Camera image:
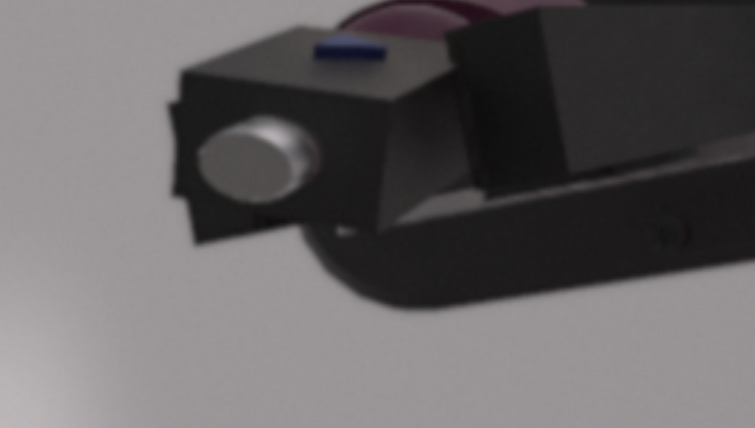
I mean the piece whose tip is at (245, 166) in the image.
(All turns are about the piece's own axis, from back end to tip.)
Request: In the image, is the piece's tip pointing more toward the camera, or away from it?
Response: Toward
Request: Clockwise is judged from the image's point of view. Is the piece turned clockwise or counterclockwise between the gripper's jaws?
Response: Clockwise
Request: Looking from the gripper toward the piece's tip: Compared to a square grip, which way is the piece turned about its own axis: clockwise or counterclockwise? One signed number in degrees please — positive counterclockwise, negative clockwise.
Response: 21
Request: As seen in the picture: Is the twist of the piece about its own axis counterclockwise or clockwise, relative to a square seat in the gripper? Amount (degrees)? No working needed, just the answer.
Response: Clockwise, 21°
